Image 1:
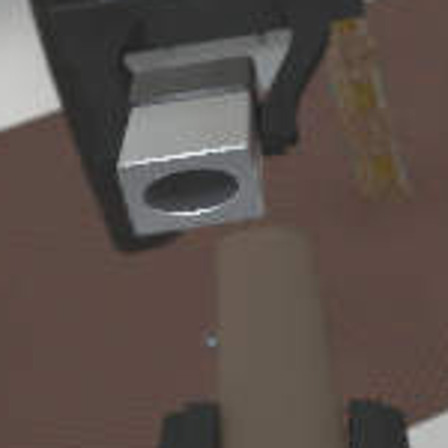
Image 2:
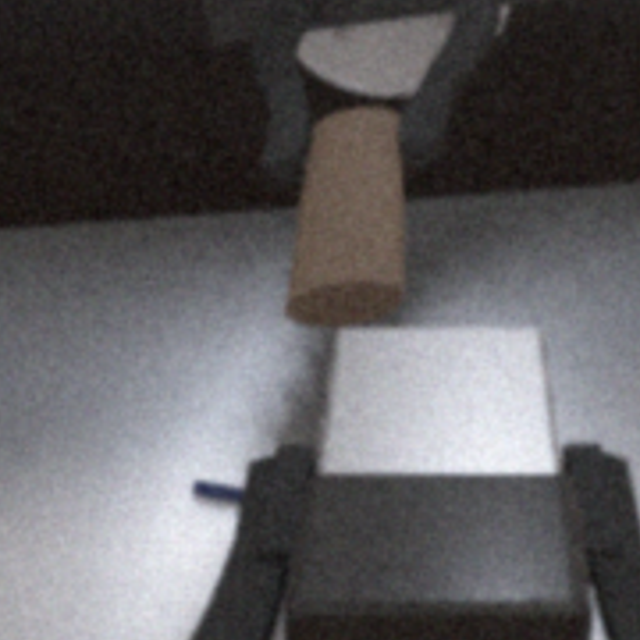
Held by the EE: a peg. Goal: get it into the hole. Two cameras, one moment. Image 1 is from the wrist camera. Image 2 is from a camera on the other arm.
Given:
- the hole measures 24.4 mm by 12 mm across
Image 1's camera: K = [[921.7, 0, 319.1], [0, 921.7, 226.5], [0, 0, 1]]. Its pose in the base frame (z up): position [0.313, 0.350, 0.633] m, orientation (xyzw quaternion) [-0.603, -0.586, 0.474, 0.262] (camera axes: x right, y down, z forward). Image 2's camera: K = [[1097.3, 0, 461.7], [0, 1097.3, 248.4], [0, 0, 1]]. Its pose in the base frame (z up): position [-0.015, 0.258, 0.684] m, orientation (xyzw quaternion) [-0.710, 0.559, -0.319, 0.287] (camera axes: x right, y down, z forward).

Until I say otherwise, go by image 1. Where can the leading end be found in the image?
[264, 245]
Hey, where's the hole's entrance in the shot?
[191, 192]
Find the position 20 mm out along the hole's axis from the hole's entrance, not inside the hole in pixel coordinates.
[187, 235]
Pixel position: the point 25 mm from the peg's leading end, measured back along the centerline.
[271, 313]
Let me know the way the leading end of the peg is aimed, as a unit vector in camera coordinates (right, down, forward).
[-0.10, -0.54, 0.83]
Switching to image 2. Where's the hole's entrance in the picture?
[439, 379]
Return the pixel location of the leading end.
[343, 304]
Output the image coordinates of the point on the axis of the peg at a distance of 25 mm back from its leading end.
[349, 236]
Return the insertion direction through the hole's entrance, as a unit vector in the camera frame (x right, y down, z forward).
[0.02, 0.53, -0.85]
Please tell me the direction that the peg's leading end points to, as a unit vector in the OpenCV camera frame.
[0.05, 0.51, -0.86]
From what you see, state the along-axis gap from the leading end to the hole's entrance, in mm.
25.2
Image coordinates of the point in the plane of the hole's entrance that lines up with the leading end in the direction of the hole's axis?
[332, 392]
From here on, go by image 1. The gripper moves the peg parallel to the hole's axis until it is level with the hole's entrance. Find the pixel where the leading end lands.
[263, 190]
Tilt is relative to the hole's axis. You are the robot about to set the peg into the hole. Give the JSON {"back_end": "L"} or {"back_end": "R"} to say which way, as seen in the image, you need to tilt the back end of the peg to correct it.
{"back_end": "L"}
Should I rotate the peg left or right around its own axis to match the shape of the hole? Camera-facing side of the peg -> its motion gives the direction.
Left
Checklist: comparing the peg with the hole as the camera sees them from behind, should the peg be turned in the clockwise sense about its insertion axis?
No
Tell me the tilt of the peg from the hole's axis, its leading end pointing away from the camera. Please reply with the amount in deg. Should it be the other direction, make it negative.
-1
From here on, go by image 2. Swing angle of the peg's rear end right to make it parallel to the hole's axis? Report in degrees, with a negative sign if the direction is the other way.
+2
